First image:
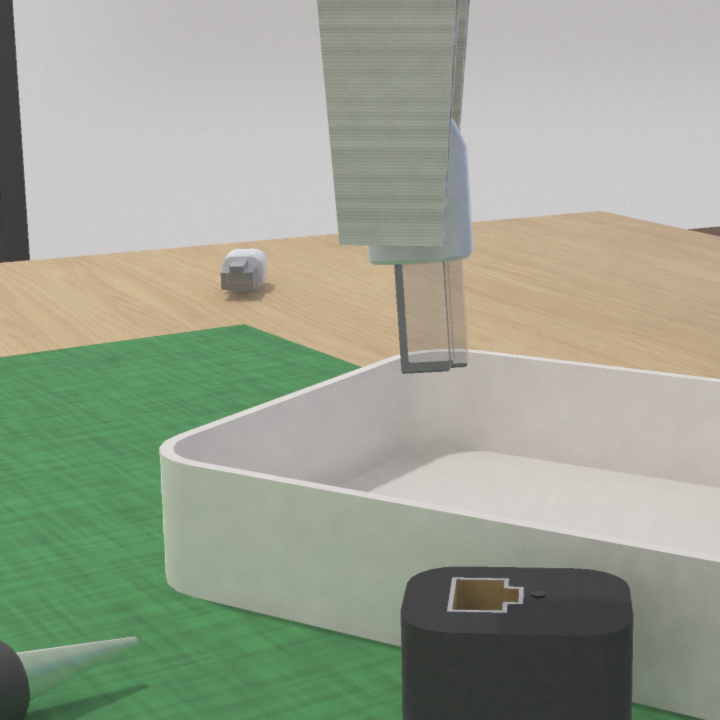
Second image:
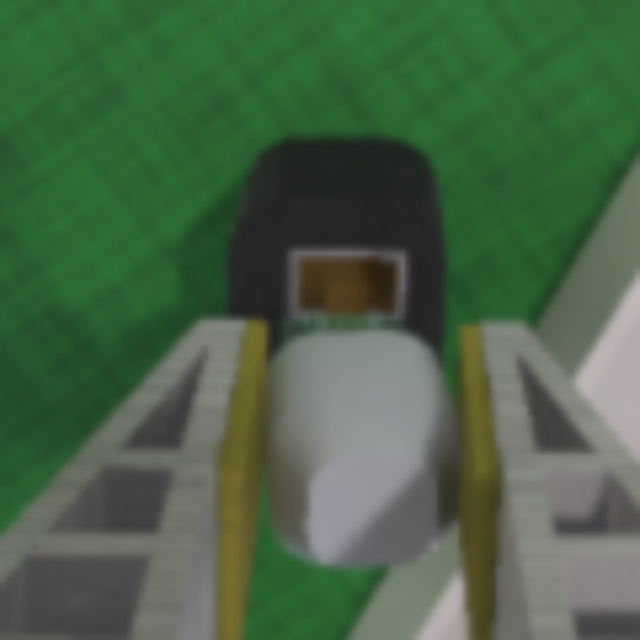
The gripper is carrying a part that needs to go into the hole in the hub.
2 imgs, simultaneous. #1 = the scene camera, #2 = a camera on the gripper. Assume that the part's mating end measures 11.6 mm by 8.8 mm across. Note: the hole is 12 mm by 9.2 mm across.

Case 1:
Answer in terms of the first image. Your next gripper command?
Swing the part's back end 3° right and 6° closer to the camera, pivoting on its tip. Shift the part 6.7 mm right. Then guide it straight in.
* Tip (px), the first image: (428, 366)
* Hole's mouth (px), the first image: (478, 594)
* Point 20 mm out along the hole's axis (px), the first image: (477, 460)
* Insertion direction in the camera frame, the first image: [0.02, 0.98, 0.22]
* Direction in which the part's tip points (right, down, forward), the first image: [0.07, 0.99, 0.12]
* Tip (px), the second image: (340, 346)
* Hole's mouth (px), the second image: (347, 284)
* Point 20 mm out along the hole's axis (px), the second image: (344, 354)
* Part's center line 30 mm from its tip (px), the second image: (366, 478)
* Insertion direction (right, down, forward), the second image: [-0.06, -0.20, 0.98]
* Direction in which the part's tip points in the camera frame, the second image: [-0.15, -0.15, 0.98]
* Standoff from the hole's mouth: 33.6 mm
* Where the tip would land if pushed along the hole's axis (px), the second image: (347, 230)
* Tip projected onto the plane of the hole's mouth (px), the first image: (431, 594)
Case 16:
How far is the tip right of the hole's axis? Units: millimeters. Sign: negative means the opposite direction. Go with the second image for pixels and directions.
-0.4
